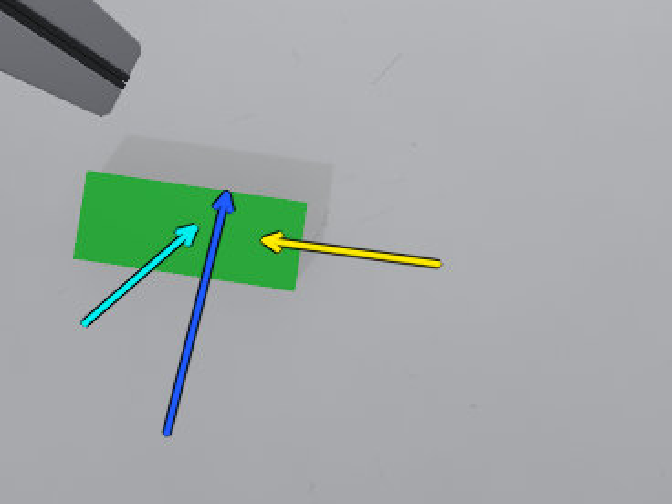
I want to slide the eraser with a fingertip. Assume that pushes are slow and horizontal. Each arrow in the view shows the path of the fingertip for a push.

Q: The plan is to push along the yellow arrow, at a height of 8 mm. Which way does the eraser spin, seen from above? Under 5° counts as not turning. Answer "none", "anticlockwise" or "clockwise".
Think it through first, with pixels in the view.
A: The push goes from [438, 264] to [264, 240].
In the view, it goes mostly left.
The center of mass is at [192, 231].
The push's line passes through the center of mass.
Pushing left, through the center of mass, slides it with almost no turn.
Answer: none
